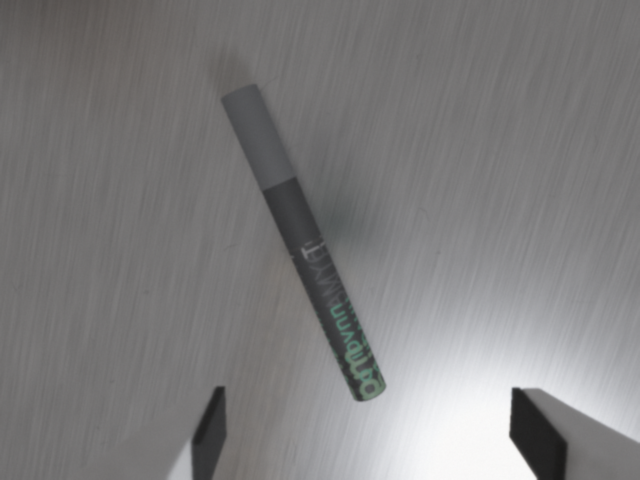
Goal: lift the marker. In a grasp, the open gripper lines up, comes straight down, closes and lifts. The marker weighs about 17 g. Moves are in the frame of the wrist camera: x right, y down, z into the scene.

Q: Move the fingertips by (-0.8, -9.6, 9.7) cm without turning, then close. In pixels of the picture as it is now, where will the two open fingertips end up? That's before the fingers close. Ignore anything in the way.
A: (249, 96) and (401, 96)

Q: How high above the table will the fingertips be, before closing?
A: 0.7 cm

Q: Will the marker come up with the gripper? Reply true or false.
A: false
